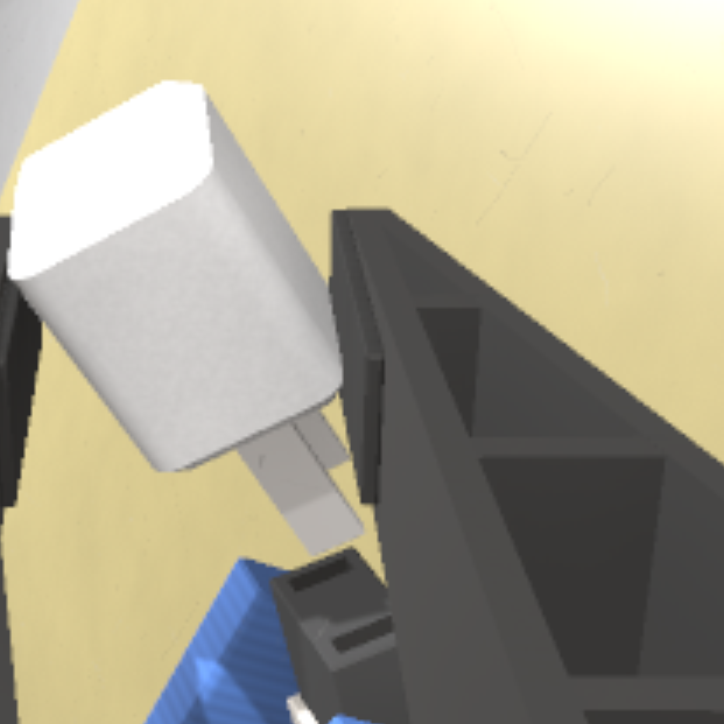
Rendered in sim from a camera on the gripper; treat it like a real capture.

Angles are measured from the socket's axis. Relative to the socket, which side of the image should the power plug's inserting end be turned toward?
Left

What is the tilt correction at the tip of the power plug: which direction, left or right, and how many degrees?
Left, 16°

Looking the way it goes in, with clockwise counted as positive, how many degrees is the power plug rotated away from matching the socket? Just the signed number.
+18

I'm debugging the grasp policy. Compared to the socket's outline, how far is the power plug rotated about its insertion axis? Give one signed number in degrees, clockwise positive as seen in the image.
18°

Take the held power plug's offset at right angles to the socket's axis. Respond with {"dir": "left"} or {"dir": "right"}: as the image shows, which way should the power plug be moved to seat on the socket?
{"dir": "left"}

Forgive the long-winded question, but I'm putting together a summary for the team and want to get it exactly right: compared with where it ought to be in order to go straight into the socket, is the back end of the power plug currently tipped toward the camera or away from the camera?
Toward

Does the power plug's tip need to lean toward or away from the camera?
It needs to lean toward the camera.

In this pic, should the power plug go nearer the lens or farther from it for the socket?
Farther
